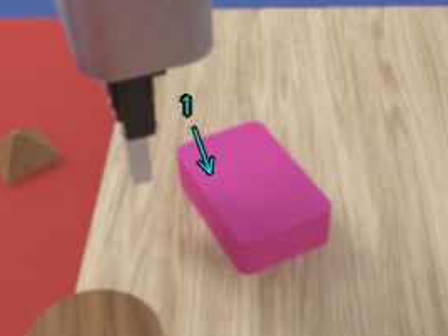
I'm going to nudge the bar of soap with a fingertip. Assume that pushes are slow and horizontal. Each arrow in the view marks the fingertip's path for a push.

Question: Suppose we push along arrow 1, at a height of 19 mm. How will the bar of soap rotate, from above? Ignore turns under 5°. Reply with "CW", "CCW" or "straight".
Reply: CCW
